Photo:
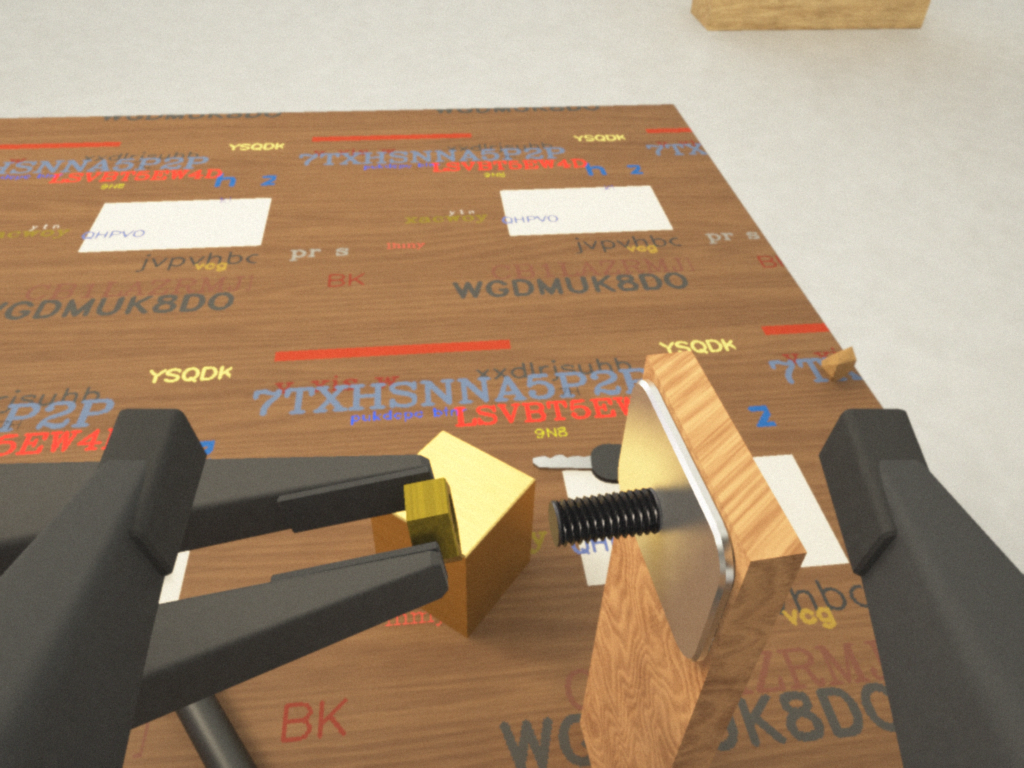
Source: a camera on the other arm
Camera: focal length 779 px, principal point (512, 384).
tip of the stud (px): (553, 524)
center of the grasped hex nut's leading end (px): (454, 519)
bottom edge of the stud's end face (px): (556, 547)
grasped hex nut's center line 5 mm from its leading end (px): (430, 523)
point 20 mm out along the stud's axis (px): (456, 537)
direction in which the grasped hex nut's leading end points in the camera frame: [0.98, -0.19, 0.04]
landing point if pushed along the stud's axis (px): (548, 506)
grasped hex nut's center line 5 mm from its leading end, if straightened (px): (429, 522)
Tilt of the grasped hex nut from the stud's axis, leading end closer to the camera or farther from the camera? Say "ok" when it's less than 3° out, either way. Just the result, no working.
closer
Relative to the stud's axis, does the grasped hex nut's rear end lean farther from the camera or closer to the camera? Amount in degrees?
farther, 8°
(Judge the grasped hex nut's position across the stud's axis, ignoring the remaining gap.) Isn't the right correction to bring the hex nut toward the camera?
Yes
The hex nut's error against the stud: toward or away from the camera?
Away
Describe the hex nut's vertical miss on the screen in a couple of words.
Too far up
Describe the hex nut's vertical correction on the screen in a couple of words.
Move it down
